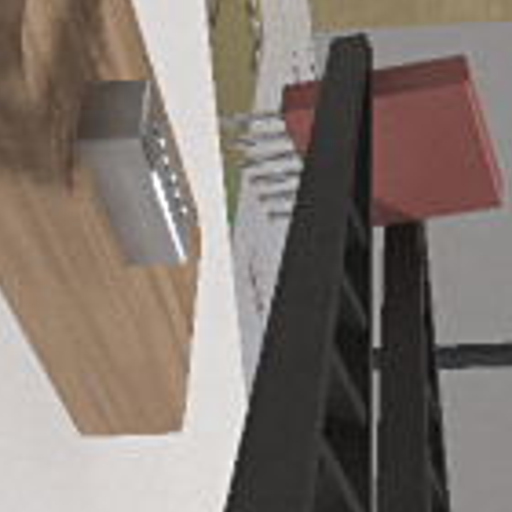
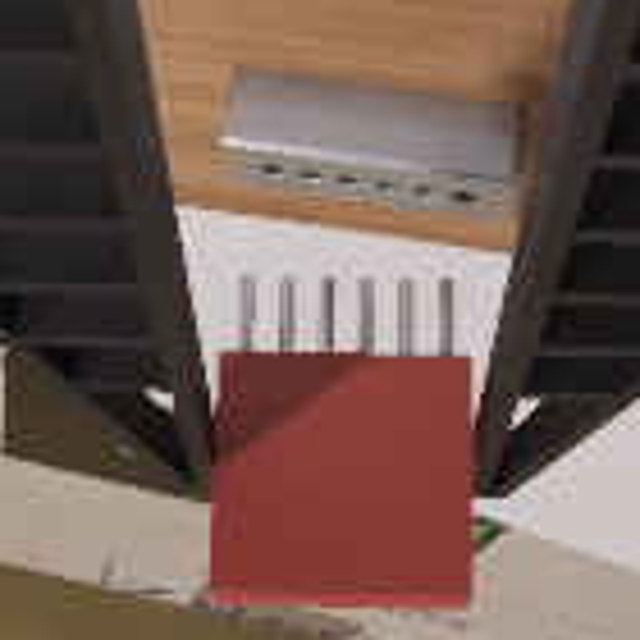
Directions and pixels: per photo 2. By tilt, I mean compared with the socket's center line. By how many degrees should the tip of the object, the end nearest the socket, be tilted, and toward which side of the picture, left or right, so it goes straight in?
9.9° to the right
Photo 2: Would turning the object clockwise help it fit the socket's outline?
No.
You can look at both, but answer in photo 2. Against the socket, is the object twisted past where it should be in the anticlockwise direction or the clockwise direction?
clockwise
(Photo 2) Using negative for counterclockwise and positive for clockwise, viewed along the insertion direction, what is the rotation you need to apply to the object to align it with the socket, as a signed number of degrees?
-5.0°
